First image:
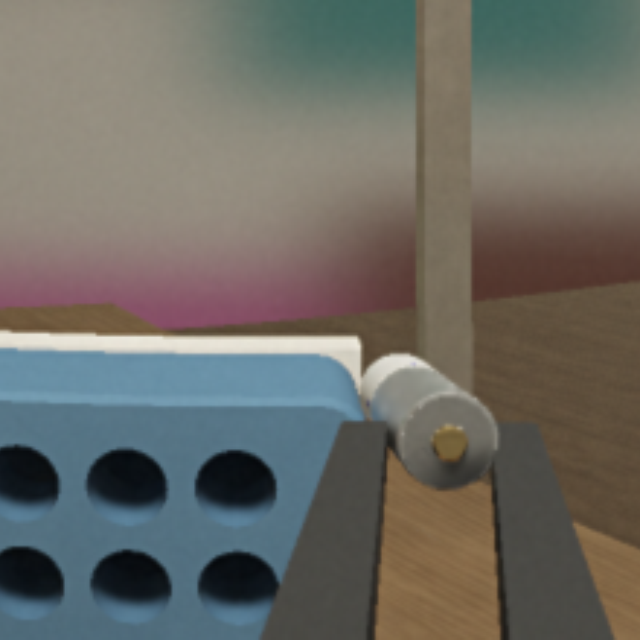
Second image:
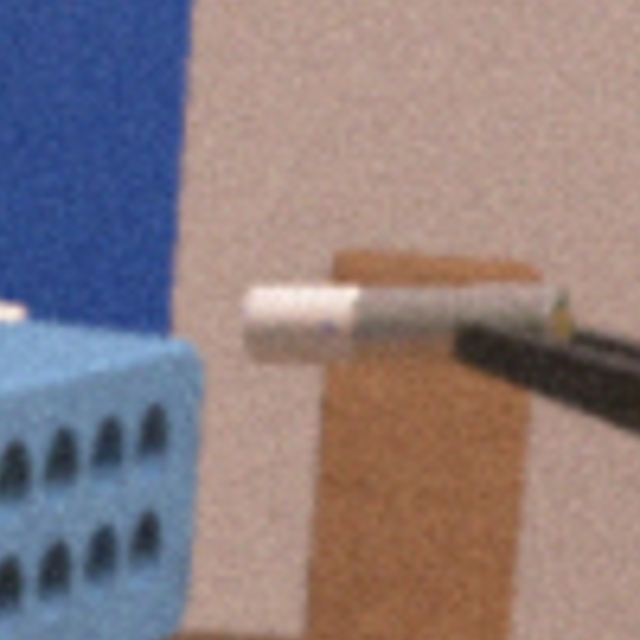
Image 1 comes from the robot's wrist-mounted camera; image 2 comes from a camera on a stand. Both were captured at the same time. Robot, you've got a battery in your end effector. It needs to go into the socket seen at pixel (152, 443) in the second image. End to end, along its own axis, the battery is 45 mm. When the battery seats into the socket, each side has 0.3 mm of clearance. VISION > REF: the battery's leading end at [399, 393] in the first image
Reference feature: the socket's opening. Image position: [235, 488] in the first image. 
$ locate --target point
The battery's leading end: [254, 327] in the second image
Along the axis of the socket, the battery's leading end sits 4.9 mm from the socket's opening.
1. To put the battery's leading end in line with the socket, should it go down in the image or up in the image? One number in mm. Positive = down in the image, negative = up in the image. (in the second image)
+17
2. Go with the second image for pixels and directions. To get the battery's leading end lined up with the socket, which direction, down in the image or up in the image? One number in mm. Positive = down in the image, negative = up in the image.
+17
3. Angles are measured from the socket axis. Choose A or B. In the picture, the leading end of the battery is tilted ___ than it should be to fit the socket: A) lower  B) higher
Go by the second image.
A
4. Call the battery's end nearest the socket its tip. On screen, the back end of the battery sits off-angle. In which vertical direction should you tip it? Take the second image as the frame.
Down
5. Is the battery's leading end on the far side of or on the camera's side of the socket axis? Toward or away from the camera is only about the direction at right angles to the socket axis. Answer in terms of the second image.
Far side
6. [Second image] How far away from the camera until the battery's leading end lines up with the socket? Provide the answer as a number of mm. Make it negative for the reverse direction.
-19
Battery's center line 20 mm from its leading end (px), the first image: [418, 413]
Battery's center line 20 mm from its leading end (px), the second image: [391, 326]
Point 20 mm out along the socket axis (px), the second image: [290, 462]
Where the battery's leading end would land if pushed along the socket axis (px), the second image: [221, 323]
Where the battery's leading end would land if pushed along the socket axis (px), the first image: [395, 385]
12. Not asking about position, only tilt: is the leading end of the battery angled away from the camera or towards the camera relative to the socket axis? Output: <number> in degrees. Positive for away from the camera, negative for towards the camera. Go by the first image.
+7
